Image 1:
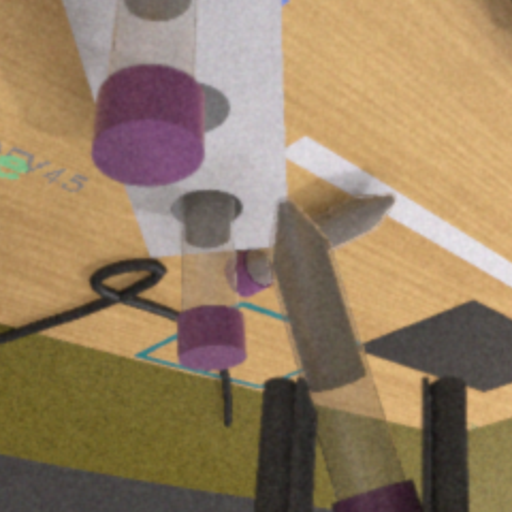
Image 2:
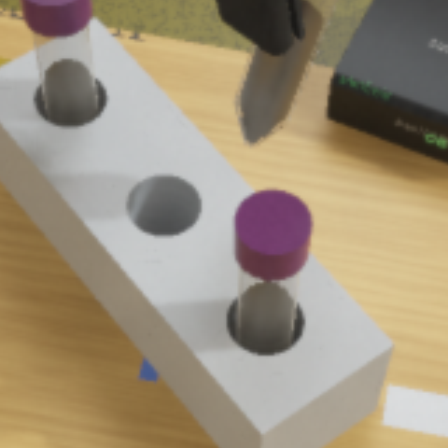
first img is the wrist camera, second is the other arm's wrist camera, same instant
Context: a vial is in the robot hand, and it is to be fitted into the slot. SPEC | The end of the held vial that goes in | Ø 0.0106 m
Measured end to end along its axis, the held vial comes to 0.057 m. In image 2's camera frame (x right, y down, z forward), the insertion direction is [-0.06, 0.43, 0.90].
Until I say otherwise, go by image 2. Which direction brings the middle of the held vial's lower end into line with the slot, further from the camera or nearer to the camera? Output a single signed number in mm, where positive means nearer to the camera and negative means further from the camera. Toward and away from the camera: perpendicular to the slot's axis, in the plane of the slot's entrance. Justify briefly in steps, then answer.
Image 2: leading end at [250, 142], slot at [164, 205]
Image 1: leading end at [283, 200], slot at [186, 109]
Let g be the gap along the axis, d the offset away from image 2's camera, and s the offset to the right in image 2
s ≈ 16.3 mm
In image 2 it looks 10.8 mm out along the axis: 0.58 g + 0.81 d - 0.05 s = 10.8
In image 1 it looks 14.6 mm out along the axis: 0.78 g - 0.55 d + 0.3 s = 14.6
Solving: g = 15.0 mm, d = 3.6 mm
Answer: 3.6
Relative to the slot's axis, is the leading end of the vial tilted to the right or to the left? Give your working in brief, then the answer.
Leading end at [250, 142]
20 mm back along its center line: [278, 65]
If it were straight, that would be at [254, 66]
The difference has a component of 24.3 px to the right
At about 5.91 px/mm, that's 24.3 / 5.91 = 4.1 mm
Its back end leans asin(4.1 / 20) = 12° that way, so its leading end points to the left
Answer: left
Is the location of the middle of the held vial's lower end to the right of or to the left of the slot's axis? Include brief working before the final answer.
Leading end at [250, 142], slot at [164, 205]
Gap along the axis ≈ 14.9 mm
Pushed straight in, it lands at [248, 191]
Its miss has a component of 84.4 px to the right
Scale that way ≈ 5.19 px/mm
Offset = 84.4 / 5.19 = 16.3 mm
Answer: right
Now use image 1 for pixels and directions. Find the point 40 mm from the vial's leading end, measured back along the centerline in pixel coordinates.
[354, 436]
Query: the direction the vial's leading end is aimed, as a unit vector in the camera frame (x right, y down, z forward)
[-0.31, -0.92, 0.24]
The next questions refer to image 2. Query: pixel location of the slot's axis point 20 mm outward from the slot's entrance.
[160, 138]
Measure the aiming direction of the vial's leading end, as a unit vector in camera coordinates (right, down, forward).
[-0.26, 0.45, 0.86]
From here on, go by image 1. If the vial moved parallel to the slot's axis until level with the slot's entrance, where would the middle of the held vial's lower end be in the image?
[278, 127]
